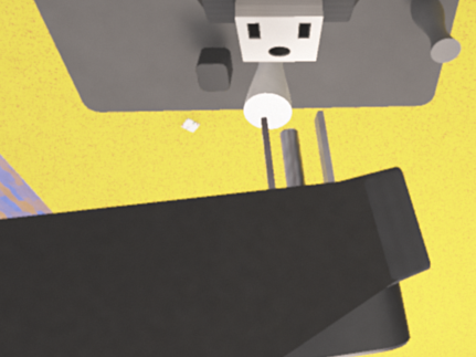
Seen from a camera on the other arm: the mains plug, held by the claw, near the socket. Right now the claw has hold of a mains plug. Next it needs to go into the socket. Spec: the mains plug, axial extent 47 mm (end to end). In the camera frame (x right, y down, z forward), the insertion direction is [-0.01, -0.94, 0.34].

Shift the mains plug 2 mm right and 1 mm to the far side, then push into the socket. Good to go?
Not yet. That move goes the wrong way. Swing the mains plug's tail end 6° left, pivoting on its tip. Turn it 2° counterclockwise, as seen from its tail end. Move the mains plug 2 mm left and 1 mm to the far side. Then guide it straight in.
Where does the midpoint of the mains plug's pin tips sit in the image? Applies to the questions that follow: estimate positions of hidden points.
[290, 123]
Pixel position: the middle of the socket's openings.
[279, 41]
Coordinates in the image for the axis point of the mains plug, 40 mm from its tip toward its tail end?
[314, 302]
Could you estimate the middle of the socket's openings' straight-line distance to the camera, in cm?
11.2 cm
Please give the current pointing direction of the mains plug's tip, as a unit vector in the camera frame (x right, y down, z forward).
[-0.13, -0.94, 0.31]
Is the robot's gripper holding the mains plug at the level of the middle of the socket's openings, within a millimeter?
no
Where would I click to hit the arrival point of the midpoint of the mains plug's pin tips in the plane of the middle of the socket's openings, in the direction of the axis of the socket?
[288, 38]
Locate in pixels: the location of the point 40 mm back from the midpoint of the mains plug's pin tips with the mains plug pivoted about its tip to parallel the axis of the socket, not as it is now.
[293, 304]
